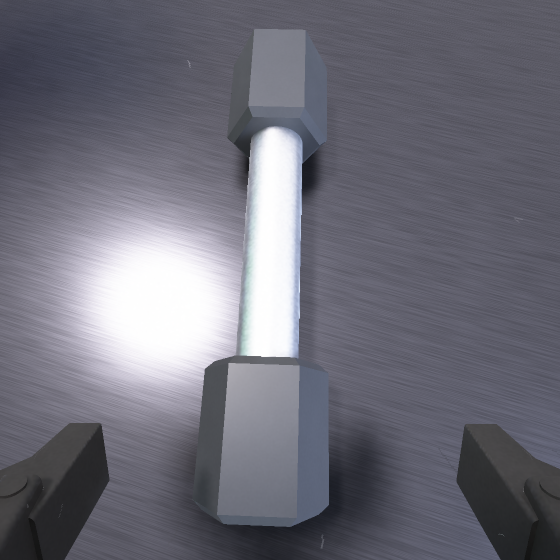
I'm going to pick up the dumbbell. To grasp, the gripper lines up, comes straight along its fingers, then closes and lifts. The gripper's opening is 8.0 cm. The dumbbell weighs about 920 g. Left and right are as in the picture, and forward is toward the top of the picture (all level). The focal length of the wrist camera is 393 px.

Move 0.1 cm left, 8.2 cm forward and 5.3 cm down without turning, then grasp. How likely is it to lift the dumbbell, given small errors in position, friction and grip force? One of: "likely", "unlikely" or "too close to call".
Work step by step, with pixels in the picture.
Open fingertips: [185, 231] and [375, 231]
Their height above the table: 2.2 cm
Way in: clear.
The fingers overlap it by 1.8 cm from their tips.
Width at the pads: 2.3 cm
Once gripped, the pads press on it head-on.
Weight: about 920 g
Center of mass: [272, 242]
The pads can hold that.
Answer: likely

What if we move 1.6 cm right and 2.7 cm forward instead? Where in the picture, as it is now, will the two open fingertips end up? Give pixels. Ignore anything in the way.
[183, 334] and [506, 334]

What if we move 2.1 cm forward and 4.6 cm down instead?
[169, 378] and [395, 378]
